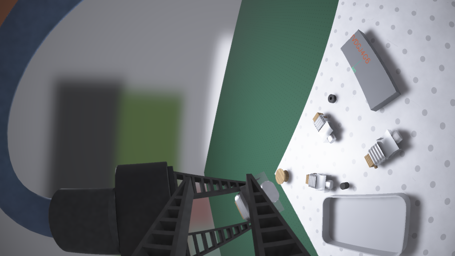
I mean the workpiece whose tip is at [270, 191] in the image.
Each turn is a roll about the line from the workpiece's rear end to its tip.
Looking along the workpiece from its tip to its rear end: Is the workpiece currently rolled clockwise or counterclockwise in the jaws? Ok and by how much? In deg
12° counterclockwise

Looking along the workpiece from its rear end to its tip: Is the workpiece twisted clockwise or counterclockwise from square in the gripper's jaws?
Clockwise
